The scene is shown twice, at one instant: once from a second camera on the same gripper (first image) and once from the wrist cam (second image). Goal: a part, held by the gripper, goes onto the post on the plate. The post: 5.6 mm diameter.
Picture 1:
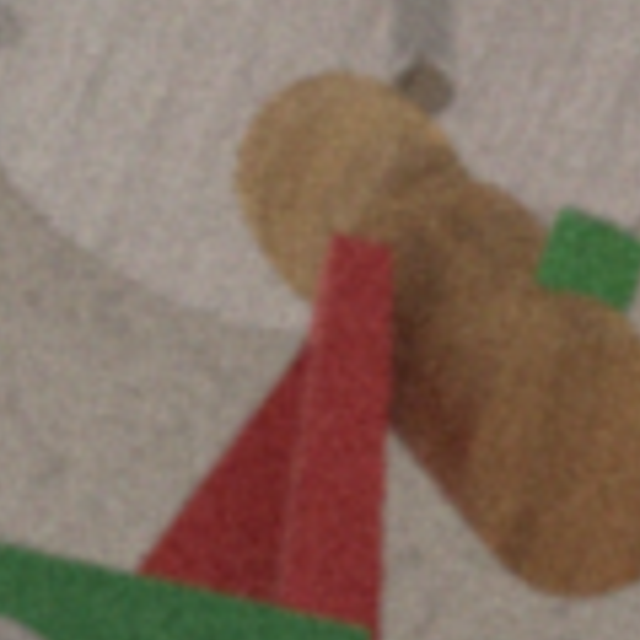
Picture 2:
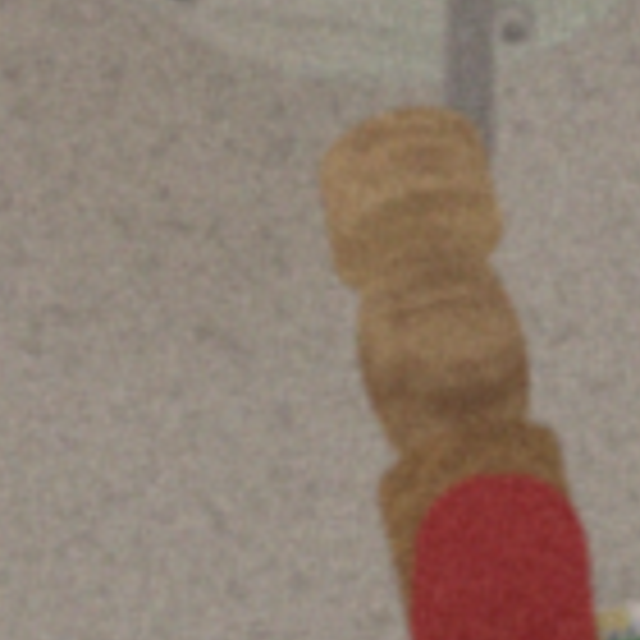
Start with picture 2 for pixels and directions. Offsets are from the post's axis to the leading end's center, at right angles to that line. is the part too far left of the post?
yes
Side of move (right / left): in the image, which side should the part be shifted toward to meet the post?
Right
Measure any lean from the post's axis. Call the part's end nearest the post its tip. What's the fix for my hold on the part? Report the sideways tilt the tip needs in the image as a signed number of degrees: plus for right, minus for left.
14°
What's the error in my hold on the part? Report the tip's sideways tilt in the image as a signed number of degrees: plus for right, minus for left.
-14°
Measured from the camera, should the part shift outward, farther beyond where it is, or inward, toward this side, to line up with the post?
Outward
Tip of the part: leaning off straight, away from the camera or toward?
Toward
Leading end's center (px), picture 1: (333, 171)
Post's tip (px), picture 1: (422, 88)
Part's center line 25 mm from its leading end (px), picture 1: (427, 279)
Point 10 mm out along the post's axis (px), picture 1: (423, 144)
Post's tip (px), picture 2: (466, 168)
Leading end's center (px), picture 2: (400, 158)
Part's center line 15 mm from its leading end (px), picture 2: (433, 307)
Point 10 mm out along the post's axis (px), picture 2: (465, 245)
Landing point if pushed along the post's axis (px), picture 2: (403, 122)
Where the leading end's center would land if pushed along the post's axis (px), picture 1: (336, 142)
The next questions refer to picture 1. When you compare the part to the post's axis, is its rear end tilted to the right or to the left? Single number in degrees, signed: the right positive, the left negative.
+16
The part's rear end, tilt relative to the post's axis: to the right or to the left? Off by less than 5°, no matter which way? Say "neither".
Right
